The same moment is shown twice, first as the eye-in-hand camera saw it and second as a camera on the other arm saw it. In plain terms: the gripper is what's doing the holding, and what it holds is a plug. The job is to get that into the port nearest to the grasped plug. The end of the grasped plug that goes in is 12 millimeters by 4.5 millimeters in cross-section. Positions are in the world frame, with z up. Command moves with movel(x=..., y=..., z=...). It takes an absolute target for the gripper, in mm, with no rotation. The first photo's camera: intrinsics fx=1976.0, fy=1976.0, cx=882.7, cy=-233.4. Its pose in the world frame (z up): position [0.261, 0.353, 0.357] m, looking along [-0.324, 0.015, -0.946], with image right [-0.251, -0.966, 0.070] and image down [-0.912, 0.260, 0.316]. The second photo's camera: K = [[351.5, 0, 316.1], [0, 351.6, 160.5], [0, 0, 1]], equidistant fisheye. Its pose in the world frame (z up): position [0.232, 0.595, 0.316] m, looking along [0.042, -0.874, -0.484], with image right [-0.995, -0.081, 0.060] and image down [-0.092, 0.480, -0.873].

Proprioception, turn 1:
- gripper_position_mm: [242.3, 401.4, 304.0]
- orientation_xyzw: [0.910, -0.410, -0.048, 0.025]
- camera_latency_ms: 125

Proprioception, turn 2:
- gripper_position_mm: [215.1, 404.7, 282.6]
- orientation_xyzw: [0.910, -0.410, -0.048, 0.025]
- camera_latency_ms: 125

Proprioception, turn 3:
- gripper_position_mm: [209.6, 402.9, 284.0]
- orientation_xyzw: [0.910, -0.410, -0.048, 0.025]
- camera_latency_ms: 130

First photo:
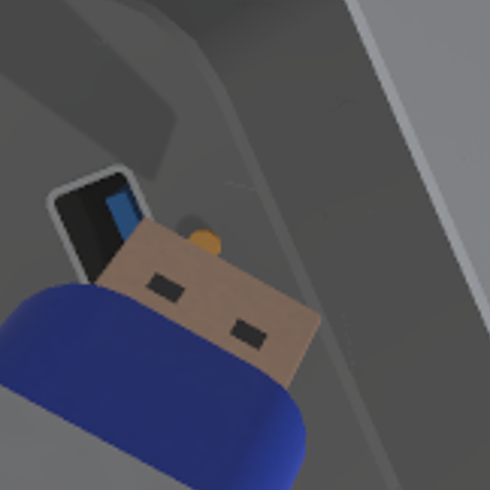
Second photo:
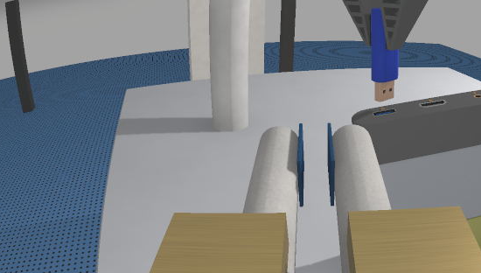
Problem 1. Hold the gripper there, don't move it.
movel(x=209.6, y=402.9, z=284.0)
